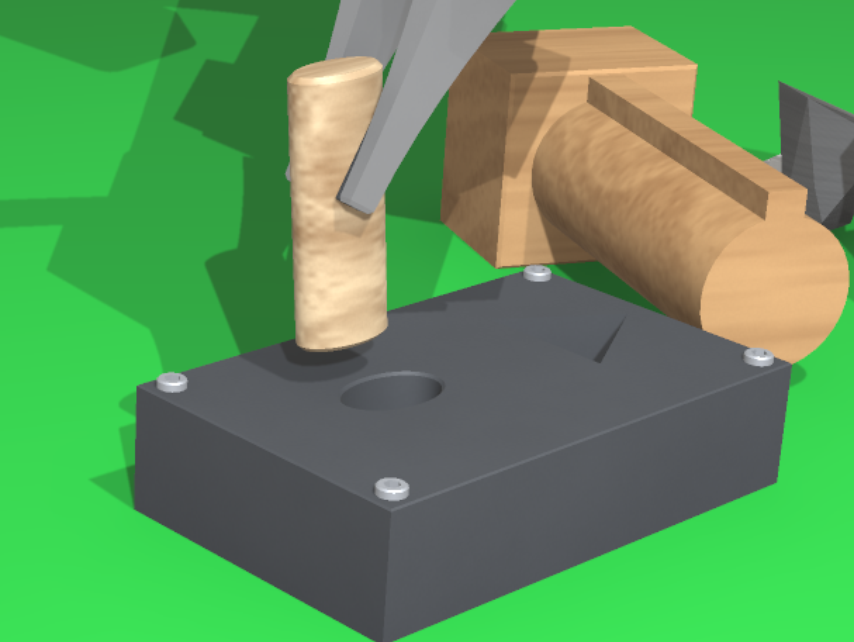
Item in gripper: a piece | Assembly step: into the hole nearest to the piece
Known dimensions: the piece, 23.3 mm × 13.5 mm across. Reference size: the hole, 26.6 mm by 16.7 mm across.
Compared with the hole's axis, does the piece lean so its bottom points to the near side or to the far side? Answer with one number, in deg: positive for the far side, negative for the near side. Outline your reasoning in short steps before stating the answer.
Bottom at [342, 338]
50 mm back along its center line: [336, 120]
If it were straight, that would be at [353, 119]
The difference has a component of 0.9 px to the near side
At about 1.34 px/mm, that's 0.9 / 1.34 = 0.7 mm
Its rear end leans asin(0.7 / 50) = 1° that way, so its bottom points to the far side
So: 1

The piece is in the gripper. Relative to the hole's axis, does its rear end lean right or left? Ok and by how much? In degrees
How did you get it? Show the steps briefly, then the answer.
Bottom at [342, 338]
50 mm back along its center line: [336, 120]
If it were straight, that would be at [353, 119]
The difference has a component of 17.5 px left
At about 4.71 px/mm, that's 17.5 / 4.71 = 3.7 mm
Its rear end leans asin(3.7 / 50) = 4° that way, so its bottom points right
So: 4 deg left

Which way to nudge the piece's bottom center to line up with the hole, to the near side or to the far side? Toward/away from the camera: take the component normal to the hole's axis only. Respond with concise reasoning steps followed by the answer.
Bottom at [342, 338], hole at [391, 390]
Gap along the axis ≈ 9.3 mm
Pushed straight in, it lands at [339, 377]
Its miss has a component of 10.1 px to the far side
Scale that way ≈ 1.74 px/mm
Offset = 10.1 / 1.74 = 5.8 mm
So: near side

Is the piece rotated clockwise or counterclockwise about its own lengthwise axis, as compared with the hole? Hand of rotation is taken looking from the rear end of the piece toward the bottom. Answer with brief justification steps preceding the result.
Across its bottom, its midline runs from [304, 349] to [378, 326]
Matched to the hole, that would run from [307, 351] to [375, 325]
So it's rolled about 6° clockwise
So: clockwise
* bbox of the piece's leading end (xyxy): [301, 324, 382, 352]
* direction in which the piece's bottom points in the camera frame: [0.04, 0.92, 0.39]
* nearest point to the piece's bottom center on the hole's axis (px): [394, 351]
